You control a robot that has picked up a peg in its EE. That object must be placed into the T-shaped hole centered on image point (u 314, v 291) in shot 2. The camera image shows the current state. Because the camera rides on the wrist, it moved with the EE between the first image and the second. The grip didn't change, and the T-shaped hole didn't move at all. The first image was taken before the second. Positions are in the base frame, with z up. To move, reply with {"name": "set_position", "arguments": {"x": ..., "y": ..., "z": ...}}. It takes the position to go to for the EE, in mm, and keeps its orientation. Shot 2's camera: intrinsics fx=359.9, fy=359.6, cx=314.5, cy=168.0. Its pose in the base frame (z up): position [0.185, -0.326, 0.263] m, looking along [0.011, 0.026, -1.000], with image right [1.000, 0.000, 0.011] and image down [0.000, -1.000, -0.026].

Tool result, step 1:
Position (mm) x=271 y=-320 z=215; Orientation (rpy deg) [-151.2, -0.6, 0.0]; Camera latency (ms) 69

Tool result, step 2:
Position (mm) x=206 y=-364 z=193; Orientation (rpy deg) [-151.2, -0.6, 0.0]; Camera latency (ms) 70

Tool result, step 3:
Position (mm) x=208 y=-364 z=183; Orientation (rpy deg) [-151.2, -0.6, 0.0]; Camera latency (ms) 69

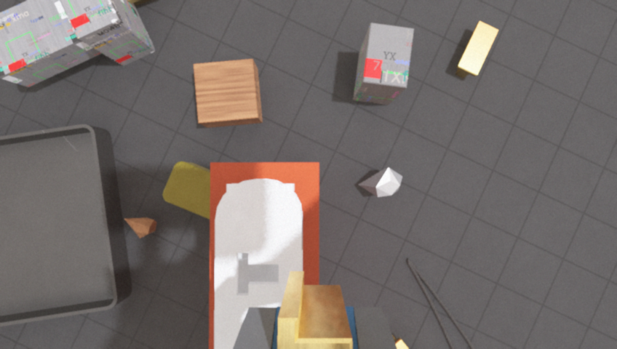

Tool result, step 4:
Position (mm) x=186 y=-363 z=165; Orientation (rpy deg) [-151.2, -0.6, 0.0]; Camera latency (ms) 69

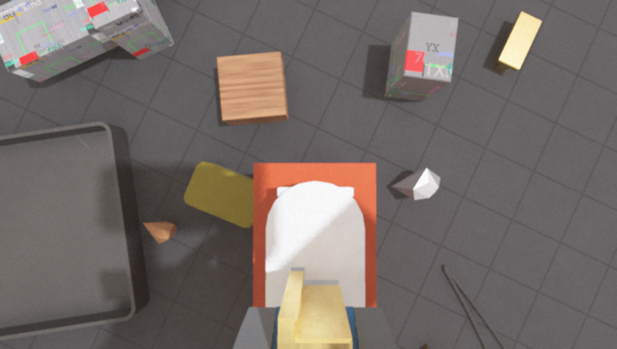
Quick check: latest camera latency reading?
69 ms
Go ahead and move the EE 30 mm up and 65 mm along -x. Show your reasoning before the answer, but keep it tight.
Now at x=186 y=-363 z=165
Move by x=-65 y=0 z=30
x: 186 - 65 = 121
y: -363 + 0 = -363
z: 165 + 30 = 195
=> {"name": "set_position", "arguments": {"x": 121, "y": -363, "z": 195}}
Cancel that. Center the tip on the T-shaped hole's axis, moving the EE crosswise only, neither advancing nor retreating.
{"name": "set_position", "arguments": {"x": 186, "y": -363, "z": 165}}
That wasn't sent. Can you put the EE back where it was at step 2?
{"name": "set_position", "arguments": {"x": 206, "y": -364, "z": 193}}
